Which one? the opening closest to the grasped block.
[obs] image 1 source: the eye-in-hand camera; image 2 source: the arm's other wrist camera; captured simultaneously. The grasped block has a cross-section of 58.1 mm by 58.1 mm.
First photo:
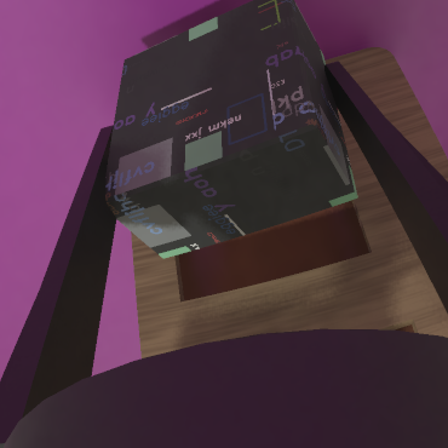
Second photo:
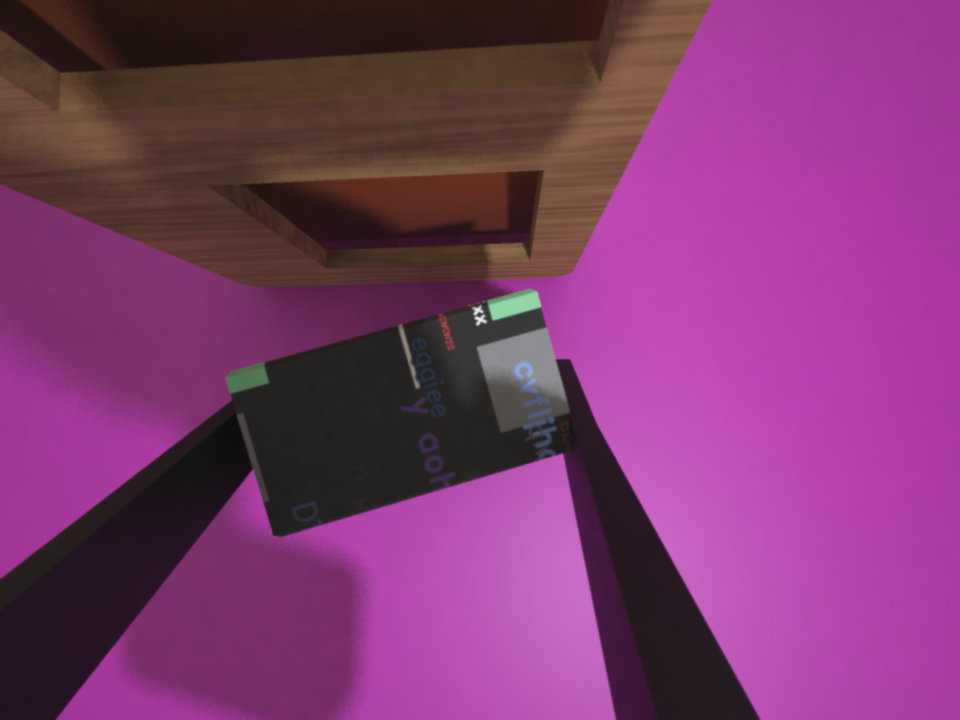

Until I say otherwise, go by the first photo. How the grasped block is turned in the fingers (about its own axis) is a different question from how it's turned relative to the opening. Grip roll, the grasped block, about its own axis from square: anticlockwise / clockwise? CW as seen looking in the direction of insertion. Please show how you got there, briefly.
Across its leading end, its midline runs from [171, 181] to [337, 120]
Square in the fingers, that would run from [171, 189] to [334, 112]
So it's rolled about 7° clockwise
So: clockwise

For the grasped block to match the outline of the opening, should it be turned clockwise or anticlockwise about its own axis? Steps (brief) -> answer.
Across its leading end, its midline runs from [171, 181] to [337, 120]
Matched to the opening, that would run from [171, 188] to [335, 113]
So it's rolled about 6° clockwise
So: anticlockwise

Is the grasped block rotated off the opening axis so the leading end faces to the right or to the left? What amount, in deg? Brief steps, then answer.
Leading end at [250, 153]
30 mm back along its center line: [202, 88]
If it were straight, that would be at [229, 88]
The difference has a component of 26.3 px to the left
At about 3.76 px/mm, that's 26.3 / 3.76 = 7.0 mm
Its rear end leans asin(7.0 / 30) = 13° that way, so its leading end points to the right
So: right, 13°

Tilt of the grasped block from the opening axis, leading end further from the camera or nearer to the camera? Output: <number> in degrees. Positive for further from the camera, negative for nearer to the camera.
-8
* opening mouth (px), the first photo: [257, 198]
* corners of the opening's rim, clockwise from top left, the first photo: [162, 151], [319, 107], [371, 252], [180, 302]
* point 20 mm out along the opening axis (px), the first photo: [245, 165]
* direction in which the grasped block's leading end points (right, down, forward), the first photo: [0.50, 0.65, 0.56]
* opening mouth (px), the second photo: [406, 232]
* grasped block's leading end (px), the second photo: [398, 333]
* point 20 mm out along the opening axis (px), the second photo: [407, 315]
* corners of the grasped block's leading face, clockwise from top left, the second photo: [231, 371], [530, 288], [499, 310], [313, 362]
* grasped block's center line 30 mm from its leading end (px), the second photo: [432, 453]
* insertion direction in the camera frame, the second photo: [-0.02, -1.00, 0.07]
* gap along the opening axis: 24.1 mm
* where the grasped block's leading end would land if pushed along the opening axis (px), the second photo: [397, 234]
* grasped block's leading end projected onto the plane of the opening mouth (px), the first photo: [263, 193]
